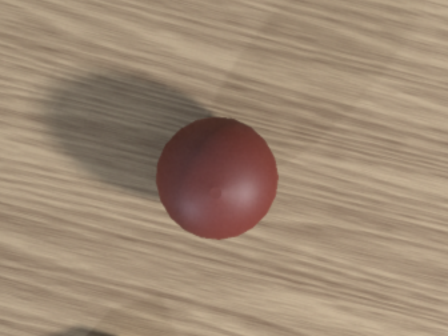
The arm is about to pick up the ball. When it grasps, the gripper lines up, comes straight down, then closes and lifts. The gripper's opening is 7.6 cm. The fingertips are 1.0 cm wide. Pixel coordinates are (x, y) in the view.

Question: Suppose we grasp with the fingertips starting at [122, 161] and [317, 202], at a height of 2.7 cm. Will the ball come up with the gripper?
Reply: Yes.
